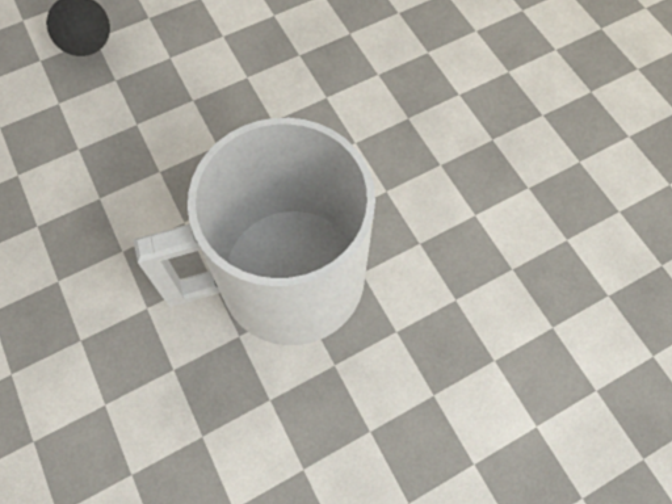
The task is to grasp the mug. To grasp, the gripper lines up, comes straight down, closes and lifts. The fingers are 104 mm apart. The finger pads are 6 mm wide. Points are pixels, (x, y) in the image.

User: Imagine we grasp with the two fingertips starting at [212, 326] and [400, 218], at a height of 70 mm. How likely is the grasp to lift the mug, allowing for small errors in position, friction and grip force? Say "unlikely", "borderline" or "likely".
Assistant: borderline
